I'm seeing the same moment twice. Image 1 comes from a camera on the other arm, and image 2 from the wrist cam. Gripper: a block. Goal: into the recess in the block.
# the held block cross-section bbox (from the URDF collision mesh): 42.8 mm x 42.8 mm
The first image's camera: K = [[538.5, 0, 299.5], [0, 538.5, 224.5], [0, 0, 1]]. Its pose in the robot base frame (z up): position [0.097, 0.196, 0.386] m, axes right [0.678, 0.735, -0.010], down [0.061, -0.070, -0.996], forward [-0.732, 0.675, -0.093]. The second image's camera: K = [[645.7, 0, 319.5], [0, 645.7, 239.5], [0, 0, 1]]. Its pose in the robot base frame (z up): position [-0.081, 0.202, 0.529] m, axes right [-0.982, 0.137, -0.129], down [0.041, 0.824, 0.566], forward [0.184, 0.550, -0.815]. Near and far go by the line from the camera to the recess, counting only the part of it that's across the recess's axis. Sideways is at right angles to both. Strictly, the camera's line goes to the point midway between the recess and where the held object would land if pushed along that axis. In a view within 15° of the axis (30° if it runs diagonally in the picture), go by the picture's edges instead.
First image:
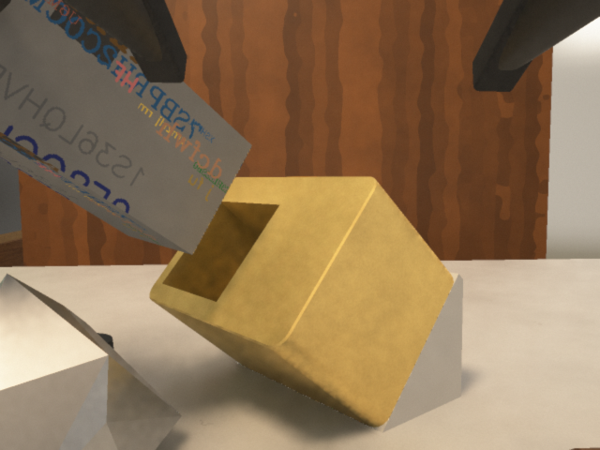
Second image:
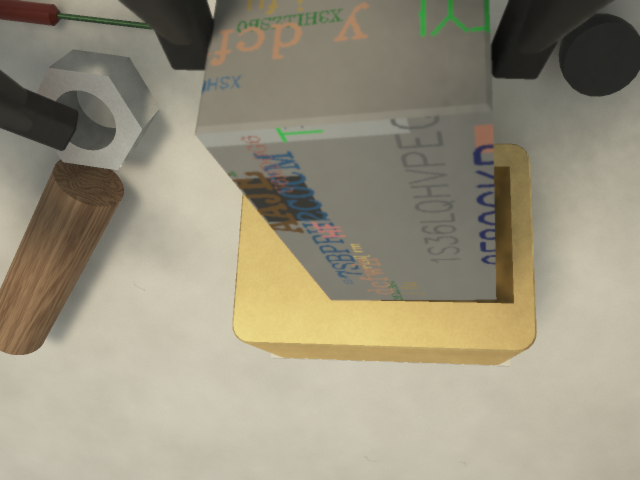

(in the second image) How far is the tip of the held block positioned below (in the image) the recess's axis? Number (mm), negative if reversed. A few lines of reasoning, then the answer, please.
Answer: Tip at [412, 225], recess at [439, 232]
Gap along the axis ≈ 26.4 mm
Pushed straight in, it lands at [413, 248]
Its miss has a component of 14.9 px down in the image
Scale that way ≈ 3.1 px/mm
Offset = 14.9 / 3.1 = 4.8 mm
Answer: +4.8
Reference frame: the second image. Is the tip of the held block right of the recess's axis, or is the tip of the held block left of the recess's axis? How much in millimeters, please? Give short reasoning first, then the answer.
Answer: Tip at [412, 225], recess at [439, 232]
Gap along the axis ≈ 26.4 mm
Pushed straight in, it lands at [413, 248]
Its miss has a component of 26.9 px left
Scale that way ≈ 3.24 px/mm
Offset = 26.9 / 3.24 = 8.3 mm
Answer: left, 8.3 mm
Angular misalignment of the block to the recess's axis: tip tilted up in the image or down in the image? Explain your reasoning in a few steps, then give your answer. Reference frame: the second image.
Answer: Tip at [412, 225]
50 mm back along its center line: [382, 129]
If it were straight, that would be at [410, 156]
The difference has a component of 29.7 px up in the image
At about 4.61 px/mm, that's 29.7 / 4.61 = 6.4 mm
Its rear end leans asin(6.4 / 50) = 7° that way, so its tip points down in the image
Answer: down
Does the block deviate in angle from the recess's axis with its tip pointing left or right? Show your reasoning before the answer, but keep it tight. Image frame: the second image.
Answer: Tip at [412, 225]
50 mm back along its center line: [382, 129]
If it were straight, that would be at [410, 156]
The difference has a component of 26.8 px left
At about 5.0 px/mm, that's 26.8 / 5.0 = 5.4 mm
Its rear end leans asin(5.4 / 50) = 6° that way, so its tip points right
Answer: right
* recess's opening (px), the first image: [218, 245]
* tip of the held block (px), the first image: [188, 193]
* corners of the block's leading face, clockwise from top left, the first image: [185, 145], [250, 148], [193, 253], [132, 235]
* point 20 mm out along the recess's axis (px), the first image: [182, 214]
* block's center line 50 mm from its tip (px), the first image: [71, 106]
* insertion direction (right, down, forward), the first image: [0.59, 0.60, 0.54]
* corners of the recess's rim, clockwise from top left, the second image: [371, 167], [509, 166], [514, 303], [367, 300]
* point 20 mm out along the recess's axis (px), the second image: [441, 214]
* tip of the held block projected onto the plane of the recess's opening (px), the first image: [236, 237]
